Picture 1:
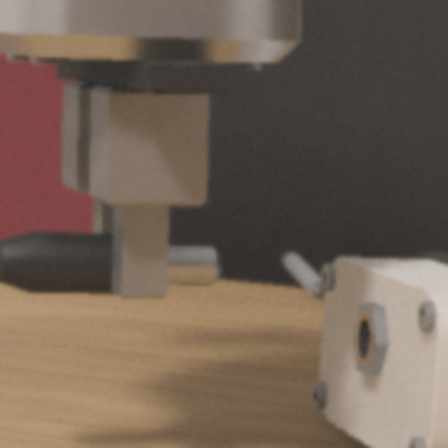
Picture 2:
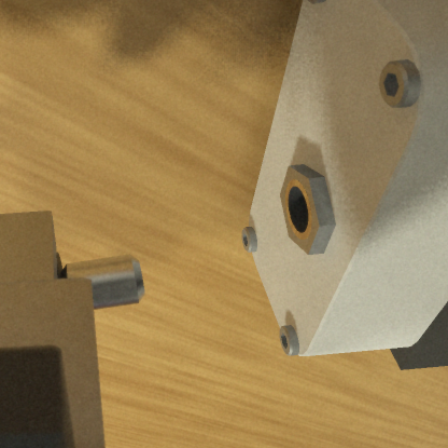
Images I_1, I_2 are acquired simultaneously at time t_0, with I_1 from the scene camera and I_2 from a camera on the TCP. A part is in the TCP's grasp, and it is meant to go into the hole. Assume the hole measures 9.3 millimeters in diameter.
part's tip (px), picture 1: (216, 266)
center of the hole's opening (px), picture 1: (364, 338)
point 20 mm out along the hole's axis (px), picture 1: (277, 337)
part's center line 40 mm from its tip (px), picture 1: (33, 262)
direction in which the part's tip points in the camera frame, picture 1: [0.87, 0.06, 0.48]
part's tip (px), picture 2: (141, 277)
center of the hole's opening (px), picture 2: (298, 209)
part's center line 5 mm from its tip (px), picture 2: (113, 281)
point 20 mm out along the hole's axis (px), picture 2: (196, 219)
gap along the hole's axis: 33.8 mm
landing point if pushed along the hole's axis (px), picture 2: (335, 258)
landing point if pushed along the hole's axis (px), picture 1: (363, 271)
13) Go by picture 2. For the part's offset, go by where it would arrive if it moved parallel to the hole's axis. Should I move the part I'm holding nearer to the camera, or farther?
I should move it farther.
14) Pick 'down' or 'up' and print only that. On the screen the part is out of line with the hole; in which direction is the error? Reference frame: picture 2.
down
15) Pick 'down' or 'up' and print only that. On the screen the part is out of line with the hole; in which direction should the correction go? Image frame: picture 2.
up
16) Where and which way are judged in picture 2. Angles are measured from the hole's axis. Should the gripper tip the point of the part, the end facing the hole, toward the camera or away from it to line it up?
Away from it
